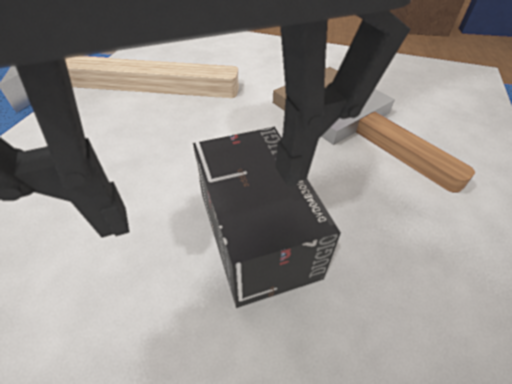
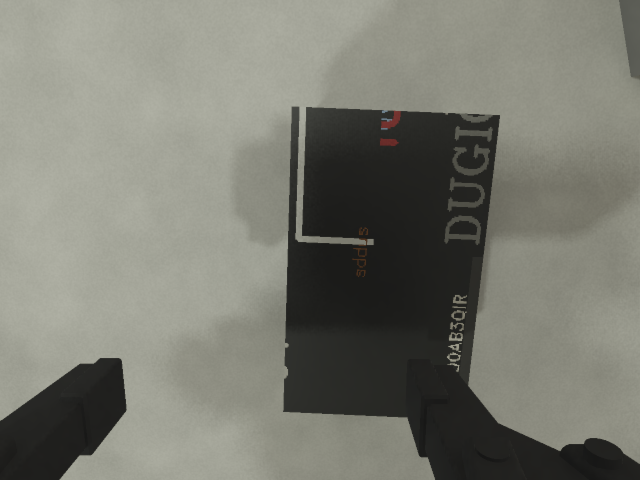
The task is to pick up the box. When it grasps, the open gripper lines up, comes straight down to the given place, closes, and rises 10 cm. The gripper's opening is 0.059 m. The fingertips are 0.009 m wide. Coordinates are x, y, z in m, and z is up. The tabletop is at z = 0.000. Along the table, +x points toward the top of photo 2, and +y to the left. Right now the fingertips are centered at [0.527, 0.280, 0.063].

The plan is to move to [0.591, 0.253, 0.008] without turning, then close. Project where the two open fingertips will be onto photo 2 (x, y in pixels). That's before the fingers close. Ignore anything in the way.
[276, 101] and [470, 100]

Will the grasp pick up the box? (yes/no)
no

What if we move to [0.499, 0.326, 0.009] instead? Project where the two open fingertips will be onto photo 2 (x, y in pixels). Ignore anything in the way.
[70, 378] and [240, 378]

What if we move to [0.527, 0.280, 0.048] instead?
[151, 354] and [395, 354]

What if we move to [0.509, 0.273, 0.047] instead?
[189, 417] and [421, 418]

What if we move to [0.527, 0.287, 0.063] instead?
[96, 384] and [375, 385]

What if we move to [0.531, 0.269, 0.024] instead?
[220, 304] and [419, 305]
